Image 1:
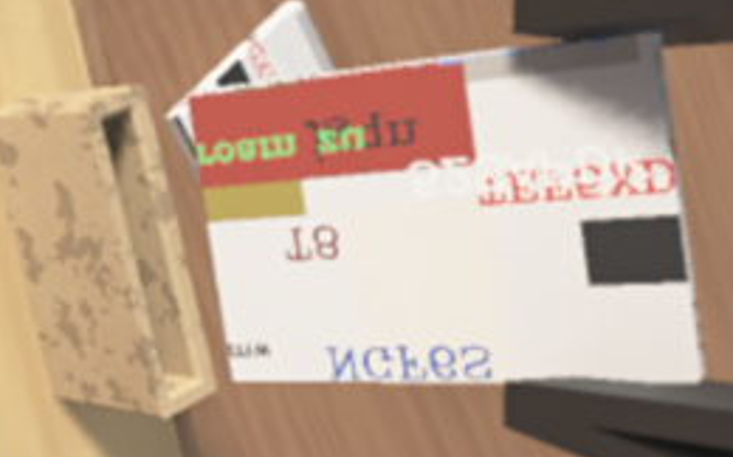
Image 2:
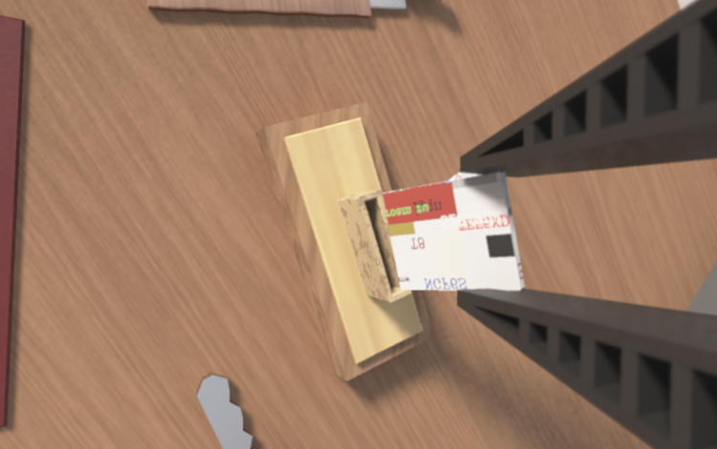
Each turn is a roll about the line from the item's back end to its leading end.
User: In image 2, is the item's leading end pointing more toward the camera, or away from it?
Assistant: away

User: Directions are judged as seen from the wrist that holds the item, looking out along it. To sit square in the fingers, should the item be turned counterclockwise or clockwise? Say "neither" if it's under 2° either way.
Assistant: clockwise
